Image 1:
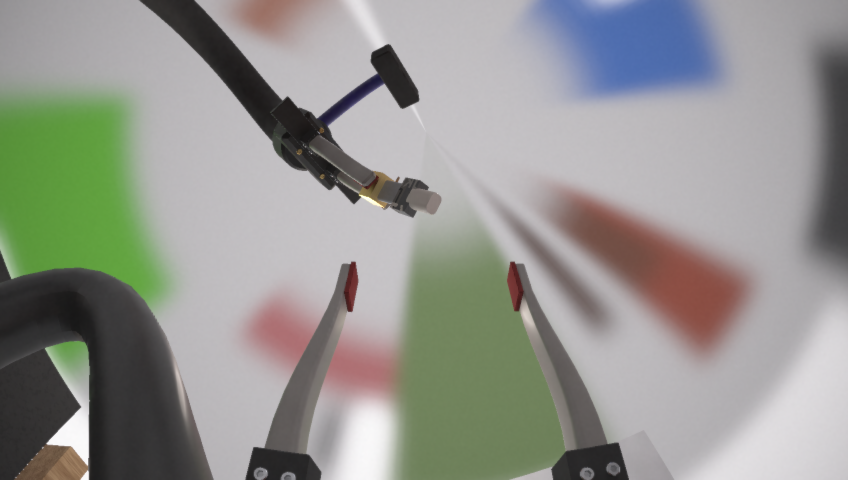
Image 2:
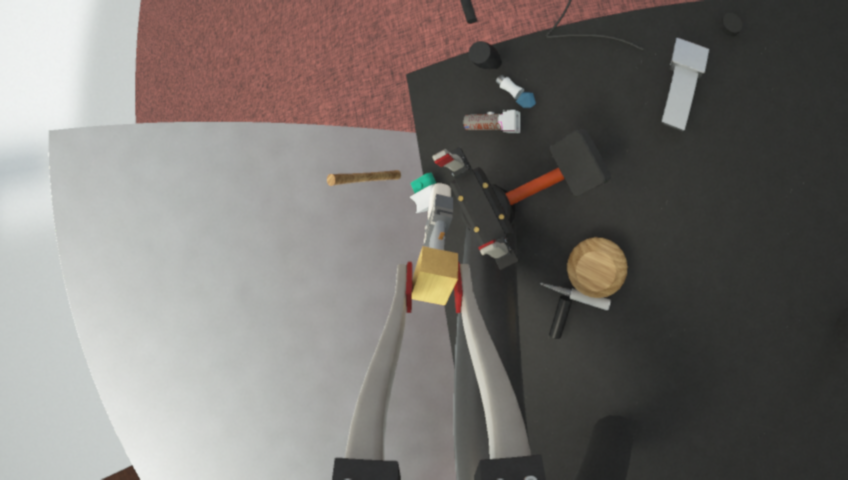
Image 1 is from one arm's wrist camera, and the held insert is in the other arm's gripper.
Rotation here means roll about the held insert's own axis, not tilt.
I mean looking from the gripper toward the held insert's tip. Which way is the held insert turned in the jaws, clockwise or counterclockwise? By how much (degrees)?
clockwise, 13°
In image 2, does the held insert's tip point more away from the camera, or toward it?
away
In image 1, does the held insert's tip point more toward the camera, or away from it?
toward
